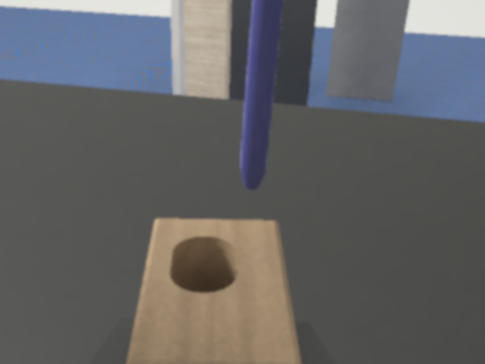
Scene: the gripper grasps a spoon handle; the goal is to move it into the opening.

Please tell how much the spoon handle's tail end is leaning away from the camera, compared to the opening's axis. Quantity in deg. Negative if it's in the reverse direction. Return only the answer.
0

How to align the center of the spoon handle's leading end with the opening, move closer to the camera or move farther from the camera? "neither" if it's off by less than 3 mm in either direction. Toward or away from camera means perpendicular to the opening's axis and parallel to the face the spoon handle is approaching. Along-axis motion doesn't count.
Closer

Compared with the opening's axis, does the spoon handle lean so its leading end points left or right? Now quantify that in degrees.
2° left

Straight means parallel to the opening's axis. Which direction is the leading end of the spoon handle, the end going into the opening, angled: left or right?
left
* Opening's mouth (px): (204, 262)
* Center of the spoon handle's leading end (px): (251, 182)
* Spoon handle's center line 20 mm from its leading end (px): (259, 88)
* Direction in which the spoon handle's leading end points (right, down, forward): [-0.05, 0.86, 0.51]
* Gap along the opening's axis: 1.8 mm
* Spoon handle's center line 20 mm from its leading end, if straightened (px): (255, 87)
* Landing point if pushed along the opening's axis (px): (250, 190)
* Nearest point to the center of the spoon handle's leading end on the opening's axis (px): (204, 253)
